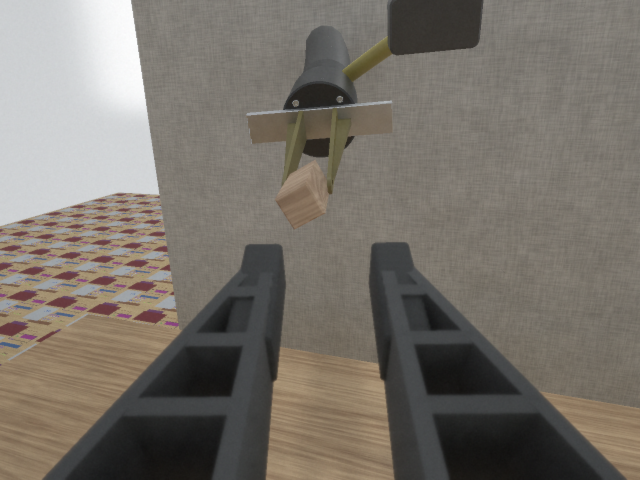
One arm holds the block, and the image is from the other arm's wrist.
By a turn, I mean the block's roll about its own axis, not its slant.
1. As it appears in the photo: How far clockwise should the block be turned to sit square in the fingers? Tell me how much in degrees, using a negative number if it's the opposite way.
25
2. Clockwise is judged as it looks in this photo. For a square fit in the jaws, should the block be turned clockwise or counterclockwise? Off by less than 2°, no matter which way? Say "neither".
Clockwise
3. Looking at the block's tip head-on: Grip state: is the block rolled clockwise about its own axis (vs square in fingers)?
No
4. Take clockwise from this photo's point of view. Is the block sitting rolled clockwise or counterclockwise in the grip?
Counterclockwise
